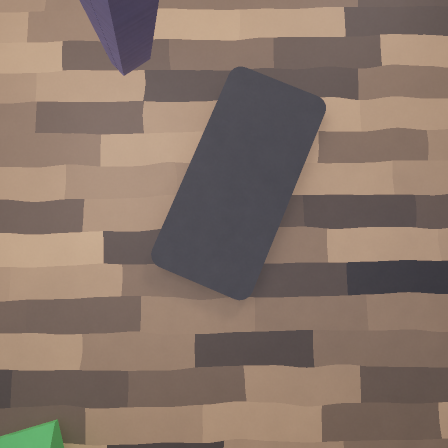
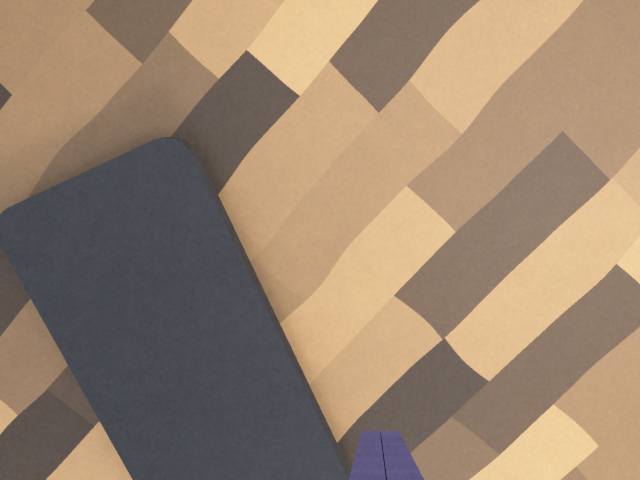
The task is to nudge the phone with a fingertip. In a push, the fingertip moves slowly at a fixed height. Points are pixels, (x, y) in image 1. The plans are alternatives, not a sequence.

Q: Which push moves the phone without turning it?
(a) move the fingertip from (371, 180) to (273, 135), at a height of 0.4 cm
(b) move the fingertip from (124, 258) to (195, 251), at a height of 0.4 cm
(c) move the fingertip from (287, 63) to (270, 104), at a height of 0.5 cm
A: (c)
